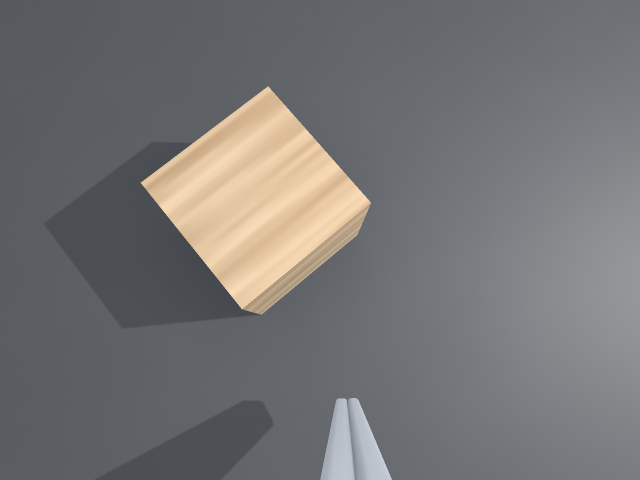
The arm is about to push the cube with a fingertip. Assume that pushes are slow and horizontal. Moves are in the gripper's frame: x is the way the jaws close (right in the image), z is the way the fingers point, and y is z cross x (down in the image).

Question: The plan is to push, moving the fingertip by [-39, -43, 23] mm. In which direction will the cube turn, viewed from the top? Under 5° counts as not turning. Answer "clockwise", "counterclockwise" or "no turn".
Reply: clockwise

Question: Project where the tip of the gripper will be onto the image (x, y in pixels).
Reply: [234, 266]

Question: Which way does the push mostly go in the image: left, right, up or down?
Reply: up

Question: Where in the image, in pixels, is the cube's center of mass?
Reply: [264, 212]

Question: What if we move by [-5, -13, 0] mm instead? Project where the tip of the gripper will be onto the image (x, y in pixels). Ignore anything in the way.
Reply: [331, 377]

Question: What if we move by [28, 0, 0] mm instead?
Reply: [430, 410]

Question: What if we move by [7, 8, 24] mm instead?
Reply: [359, 389]
